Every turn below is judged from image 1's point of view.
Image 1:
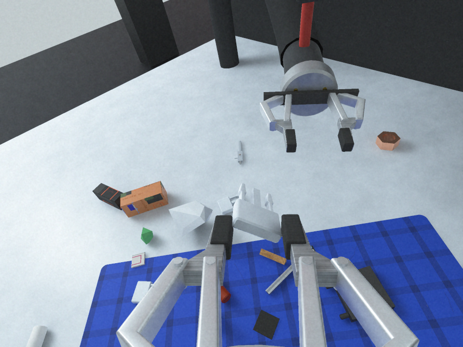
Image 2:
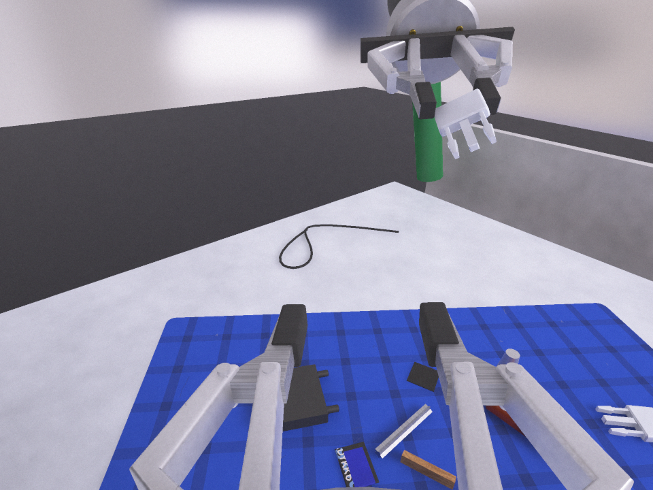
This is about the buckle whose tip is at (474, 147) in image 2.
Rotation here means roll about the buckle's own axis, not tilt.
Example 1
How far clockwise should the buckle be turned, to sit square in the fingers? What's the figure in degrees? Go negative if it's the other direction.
-26
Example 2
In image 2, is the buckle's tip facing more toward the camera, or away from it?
toward
